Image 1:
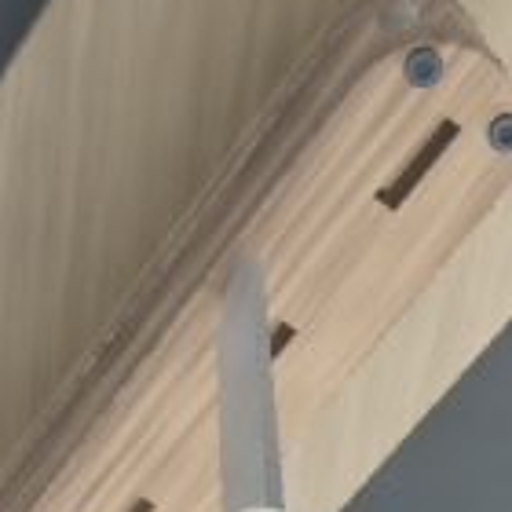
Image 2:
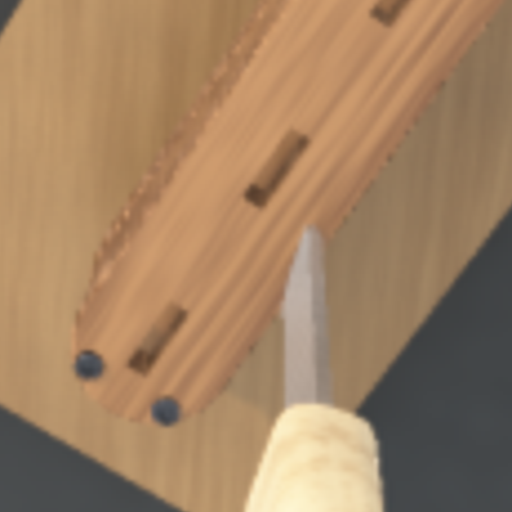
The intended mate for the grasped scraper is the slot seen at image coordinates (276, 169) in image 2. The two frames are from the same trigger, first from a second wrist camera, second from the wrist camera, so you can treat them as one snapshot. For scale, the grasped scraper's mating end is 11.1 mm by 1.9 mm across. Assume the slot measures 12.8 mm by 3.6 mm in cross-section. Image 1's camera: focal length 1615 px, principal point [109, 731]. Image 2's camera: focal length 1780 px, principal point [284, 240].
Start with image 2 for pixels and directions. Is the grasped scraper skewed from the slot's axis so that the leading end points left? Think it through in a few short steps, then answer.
Leading end at [301, 248]
50 mm back along its center line: [307, 396]
If it were straight, that would be at [293, 411]
The difference has a component of 12.0 px right
At about 8.37 px/mm, that's 12.0 / 8.37 = 1.4 mm
Its back end leans asin(1.4 / 50) = 2° that way, so its leading end points left
Answer: yes
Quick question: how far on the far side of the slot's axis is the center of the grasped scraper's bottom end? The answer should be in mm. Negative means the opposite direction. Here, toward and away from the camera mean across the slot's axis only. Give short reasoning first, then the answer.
Image 2: leading end at [301, 248], slot at [276, 169]
Image 1: leading end at [237, 275], slot at [257, 360]
Let g be the gap along the axis, d the offset away from image 2's camera, and s the offset to the right in image 2
s ≈ 4.4 mm
In image 2 it looks 11.1 mm out along the axis: 0.35 g + 0.94 d - 0.02 s = 11.1
In image 1 it looks -11.2 mm out along the axis: 0.43 g - 0.87 d - 0.26 s = -11.2
Solving: g = 0.4 mm, d = 11.8 mm
Answer: 11.8
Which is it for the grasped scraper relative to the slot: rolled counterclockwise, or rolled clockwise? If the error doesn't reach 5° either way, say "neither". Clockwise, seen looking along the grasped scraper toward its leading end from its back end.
counterclockwise
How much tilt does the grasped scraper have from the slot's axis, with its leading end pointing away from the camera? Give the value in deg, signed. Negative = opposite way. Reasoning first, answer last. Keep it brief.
Leading end at [301, 248]
50 mm back along its center line: [307, 396]
If it were straight, that would be at [293, 411]
The difference has a component of 16.2 px towards the camera
At about 7.5 px/mm, that's 16.2 / 7.5 = 2.2 mm
Its back end leans asin(2.2 / 50) = 3° that way, so its leading end points away from the camera
Answer: 3
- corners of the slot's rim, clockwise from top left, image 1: [276, 316], [297, 331], [239, 403], [218, 389]
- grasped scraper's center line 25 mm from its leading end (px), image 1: [242, 365]
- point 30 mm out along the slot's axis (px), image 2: [269, 251]
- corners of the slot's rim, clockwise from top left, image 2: [290, 127], [311, 140], [262, 210], [241, 197]
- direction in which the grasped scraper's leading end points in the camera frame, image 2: [0.00, -0.34, 0.94]
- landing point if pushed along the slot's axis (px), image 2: [301, 247]
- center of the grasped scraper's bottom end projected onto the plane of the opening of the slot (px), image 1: [237, 274]
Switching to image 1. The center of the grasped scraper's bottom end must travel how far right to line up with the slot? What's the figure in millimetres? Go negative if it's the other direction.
0.9
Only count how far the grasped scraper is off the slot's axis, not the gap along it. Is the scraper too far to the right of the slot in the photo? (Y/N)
N
